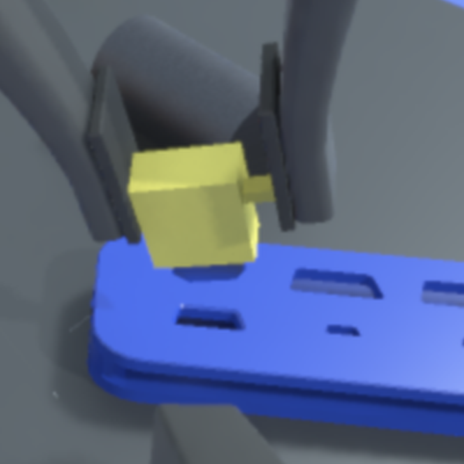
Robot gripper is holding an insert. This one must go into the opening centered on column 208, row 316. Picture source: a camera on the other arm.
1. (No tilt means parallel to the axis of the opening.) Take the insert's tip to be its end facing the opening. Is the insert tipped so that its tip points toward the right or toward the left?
Its tip points toward the right.

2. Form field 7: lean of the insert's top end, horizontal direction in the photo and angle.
Left, 16°

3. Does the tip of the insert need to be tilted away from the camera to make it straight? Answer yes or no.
no

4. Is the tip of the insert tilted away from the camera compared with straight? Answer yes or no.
yes

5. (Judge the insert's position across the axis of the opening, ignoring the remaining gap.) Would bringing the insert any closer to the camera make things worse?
Yes

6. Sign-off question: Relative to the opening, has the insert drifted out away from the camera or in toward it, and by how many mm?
In toward the camera, 12.4 mm

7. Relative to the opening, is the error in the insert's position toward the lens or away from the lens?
Toward the lens

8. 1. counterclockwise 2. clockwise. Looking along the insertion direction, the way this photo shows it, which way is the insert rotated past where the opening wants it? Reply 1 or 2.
2

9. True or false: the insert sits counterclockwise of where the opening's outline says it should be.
False.

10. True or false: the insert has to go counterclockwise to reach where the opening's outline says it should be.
True.

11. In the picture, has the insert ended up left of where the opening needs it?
Yes

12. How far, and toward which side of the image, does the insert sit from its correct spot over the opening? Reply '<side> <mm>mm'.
left 0.9mm
